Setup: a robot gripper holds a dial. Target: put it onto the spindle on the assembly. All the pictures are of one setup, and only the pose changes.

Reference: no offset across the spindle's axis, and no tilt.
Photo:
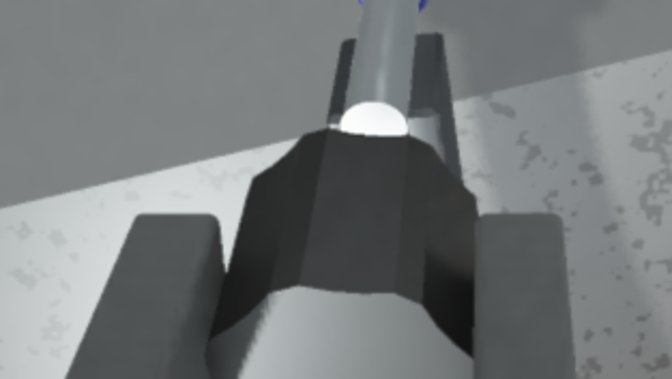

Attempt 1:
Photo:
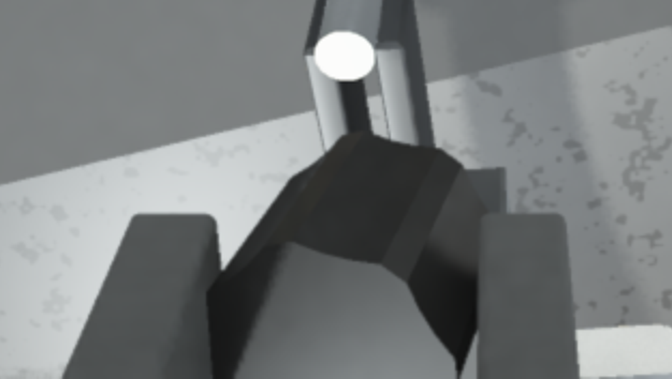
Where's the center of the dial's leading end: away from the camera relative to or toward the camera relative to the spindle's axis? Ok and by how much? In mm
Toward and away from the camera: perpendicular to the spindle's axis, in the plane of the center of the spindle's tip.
toward, 1.5 mm
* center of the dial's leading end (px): [391, 233]

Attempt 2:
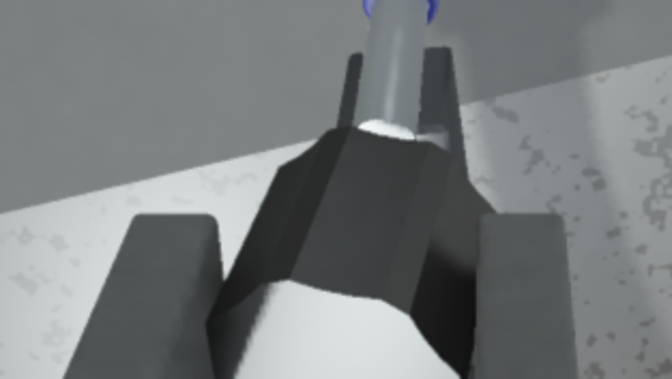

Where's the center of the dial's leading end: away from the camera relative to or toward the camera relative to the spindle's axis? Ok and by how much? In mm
toward, 0.9 mm
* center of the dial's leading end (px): [384, 214]

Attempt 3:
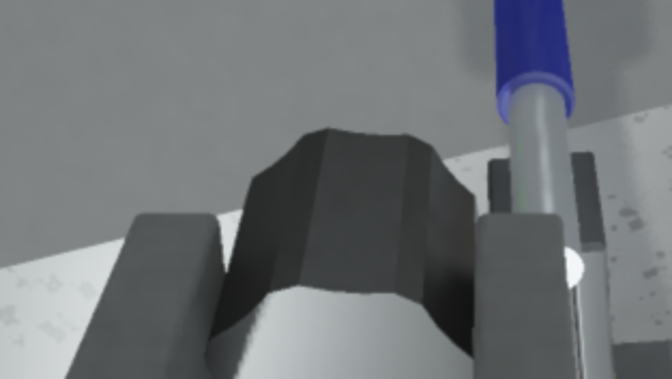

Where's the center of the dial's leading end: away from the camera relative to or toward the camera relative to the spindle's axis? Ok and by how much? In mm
toward, 9.7 mm
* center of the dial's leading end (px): [362, 213]

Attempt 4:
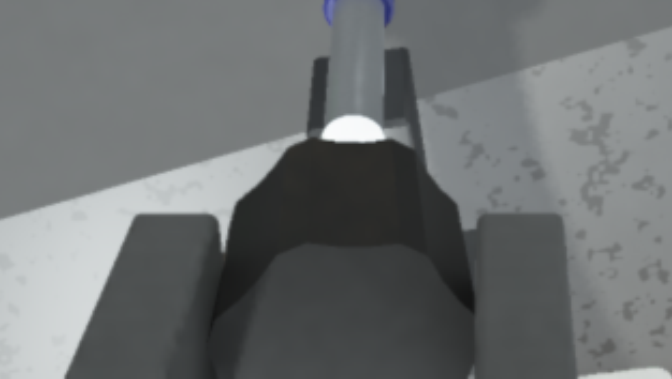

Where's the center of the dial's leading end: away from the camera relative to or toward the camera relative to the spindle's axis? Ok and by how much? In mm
toward, 6.6 mm
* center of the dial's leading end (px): [346, 236]
